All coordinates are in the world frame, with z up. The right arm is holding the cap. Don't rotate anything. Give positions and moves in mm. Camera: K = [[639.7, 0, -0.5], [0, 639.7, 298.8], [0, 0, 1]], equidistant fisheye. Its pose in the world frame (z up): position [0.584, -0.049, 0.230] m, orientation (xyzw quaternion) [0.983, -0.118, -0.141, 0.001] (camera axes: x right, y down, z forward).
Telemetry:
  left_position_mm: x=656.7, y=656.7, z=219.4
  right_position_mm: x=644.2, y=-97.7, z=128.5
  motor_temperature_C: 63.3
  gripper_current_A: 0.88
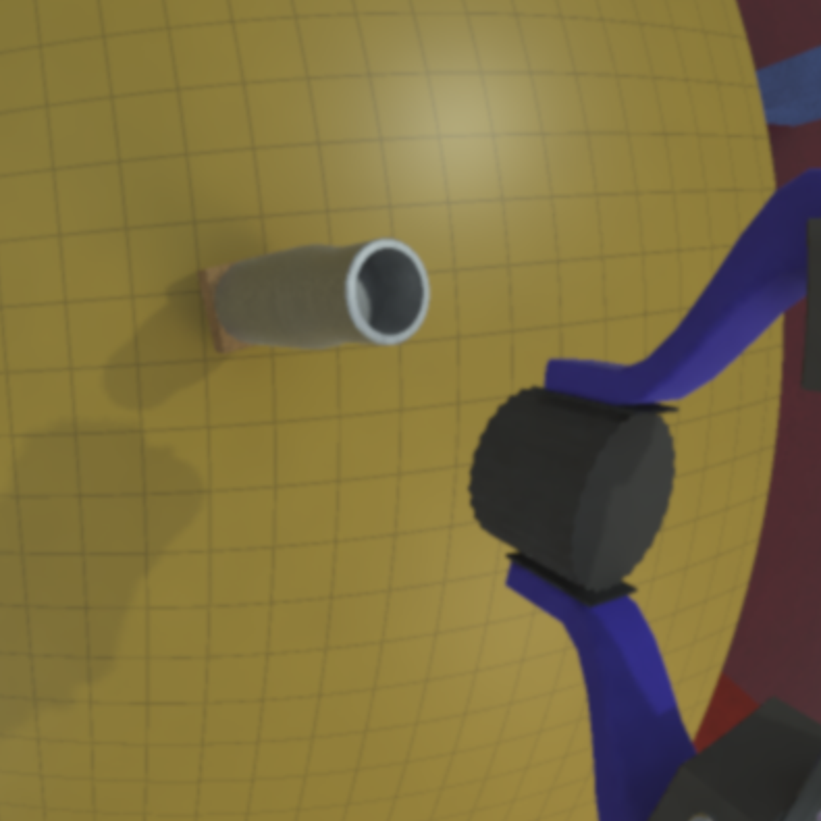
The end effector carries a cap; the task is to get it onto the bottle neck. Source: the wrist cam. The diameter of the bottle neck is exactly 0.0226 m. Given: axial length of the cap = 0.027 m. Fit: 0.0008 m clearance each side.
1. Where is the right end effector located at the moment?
x=644.2, y=-97.7, z=128.5
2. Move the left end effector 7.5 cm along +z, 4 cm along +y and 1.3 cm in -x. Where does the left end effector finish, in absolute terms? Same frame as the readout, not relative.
x=643.7, y=696.7, z=294.4
